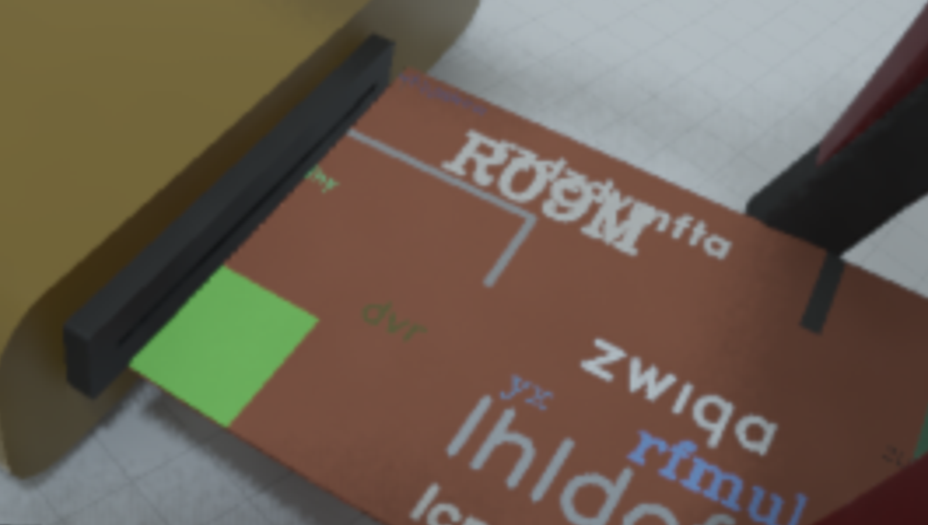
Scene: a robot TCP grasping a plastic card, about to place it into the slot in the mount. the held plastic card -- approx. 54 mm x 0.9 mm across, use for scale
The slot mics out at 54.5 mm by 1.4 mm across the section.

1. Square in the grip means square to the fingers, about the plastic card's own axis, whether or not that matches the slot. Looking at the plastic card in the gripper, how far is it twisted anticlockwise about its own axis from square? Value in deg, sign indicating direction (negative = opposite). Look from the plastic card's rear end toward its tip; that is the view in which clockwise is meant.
7
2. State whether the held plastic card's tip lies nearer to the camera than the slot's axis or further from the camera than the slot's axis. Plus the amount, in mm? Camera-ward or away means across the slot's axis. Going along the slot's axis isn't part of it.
3 mm nearer
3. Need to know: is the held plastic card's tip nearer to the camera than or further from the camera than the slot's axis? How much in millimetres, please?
3 mm nearer
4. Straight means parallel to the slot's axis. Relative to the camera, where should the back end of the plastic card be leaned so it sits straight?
Away from the camera
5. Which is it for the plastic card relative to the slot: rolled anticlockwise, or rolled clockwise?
Anticlockwise
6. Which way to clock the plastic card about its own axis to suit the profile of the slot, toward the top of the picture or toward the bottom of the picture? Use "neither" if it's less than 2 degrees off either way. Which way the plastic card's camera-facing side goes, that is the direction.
Up
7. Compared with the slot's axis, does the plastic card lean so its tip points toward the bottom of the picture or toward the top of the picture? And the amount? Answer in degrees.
1 degree up
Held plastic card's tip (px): (284, 201)
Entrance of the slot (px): (264, 199)
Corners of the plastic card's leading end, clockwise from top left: (401, 72), (401, 77), (137, 359), (136, 354)
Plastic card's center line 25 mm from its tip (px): (481, 301)
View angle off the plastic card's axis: 68 degrees
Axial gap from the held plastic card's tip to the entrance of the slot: 4 mm
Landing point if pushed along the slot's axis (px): (257, 188)
